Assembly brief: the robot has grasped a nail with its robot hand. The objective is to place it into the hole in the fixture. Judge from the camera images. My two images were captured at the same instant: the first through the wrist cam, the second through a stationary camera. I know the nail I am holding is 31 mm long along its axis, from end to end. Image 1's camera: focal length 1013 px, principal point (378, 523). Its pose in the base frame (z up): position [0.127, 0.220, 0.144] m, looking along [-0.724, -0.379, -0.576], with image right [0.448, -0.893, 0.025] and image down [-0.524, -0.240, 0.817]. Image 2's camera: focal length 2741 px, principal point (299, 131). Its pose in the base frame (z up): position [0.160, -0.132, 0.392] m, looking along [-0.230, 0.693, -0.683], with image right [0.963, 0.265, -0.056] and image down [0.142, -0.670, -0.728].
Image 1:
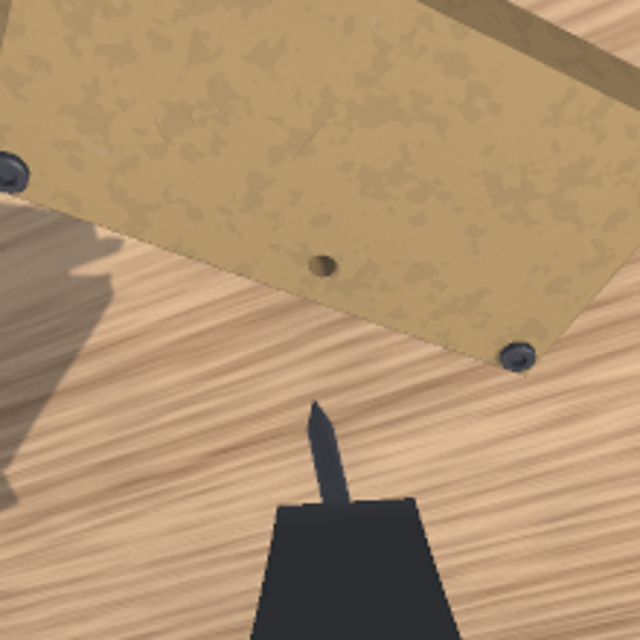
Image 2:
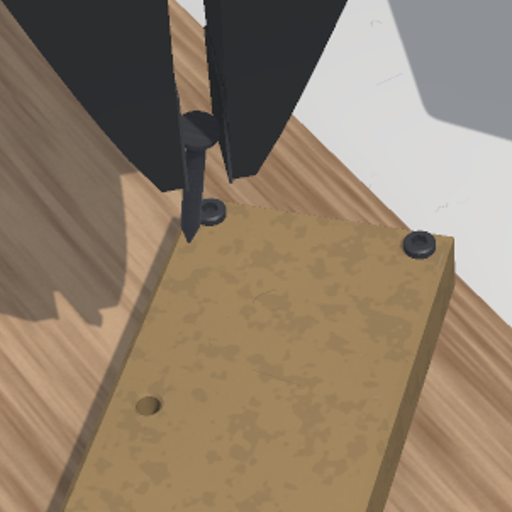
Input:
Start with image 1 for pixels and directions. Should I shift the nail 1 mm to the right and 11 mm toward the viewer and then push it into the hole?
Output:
No. That move goes the wrong way. Swing the nail's tail end 9 degrees to the left and 6 degrees away from the viewer, pivoting on its leading end. Move the nail 1 mm to the right and 11 mm away from the viewer. Then push it straight in.
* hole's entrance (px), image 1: (321, 268)
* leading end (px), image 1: (314, 401)
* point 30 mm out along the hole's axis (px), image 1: (320, 406)
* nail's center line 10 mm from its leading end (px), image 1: (325, 454)
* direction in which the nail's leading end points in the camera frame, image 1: [-0.19, -0.74, 0.65]
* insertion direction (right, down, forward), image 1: [-0.03, -0.82, 0.58]
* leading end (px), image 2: (188, 242)
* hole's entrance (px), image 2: (147, 403)
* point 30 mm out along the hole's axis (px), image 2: (131, 290)
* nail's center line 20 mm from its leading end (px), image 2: (194, 171)
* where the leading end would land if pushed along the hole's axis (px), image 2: (206, 391)
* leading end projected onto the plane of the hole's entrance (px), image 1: (317, 213)

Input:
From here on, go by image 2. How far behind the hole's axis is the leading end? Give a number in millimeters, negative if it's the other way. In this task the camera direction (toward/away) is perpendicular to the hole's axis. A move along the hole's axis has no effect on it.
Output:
+1

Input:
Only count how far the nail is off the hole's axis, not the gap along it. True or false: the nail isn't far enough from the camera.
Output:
False
